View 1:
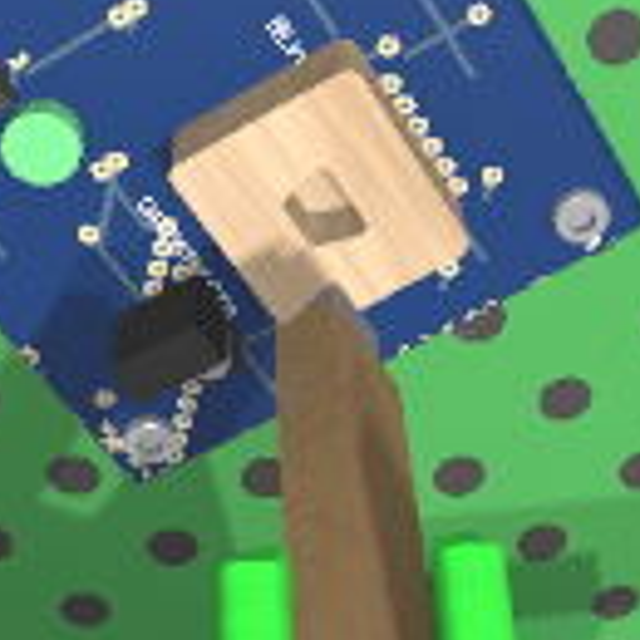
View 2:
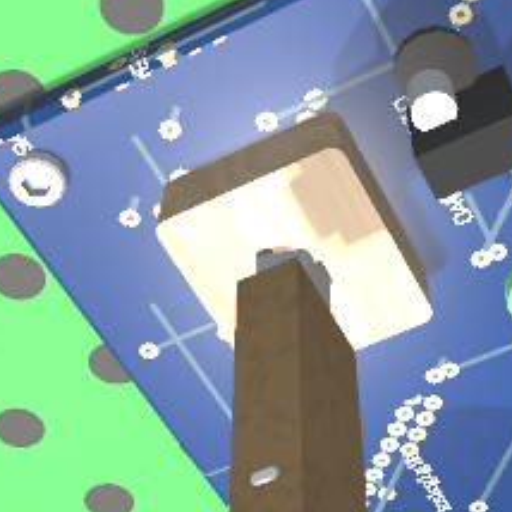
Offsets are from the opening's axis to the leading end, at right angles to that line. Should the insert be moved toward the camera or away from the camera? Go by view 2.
away from the camera
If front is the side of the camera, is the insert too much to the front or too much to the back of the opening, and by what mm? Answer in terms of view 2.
Too much to the front, 6 mm.
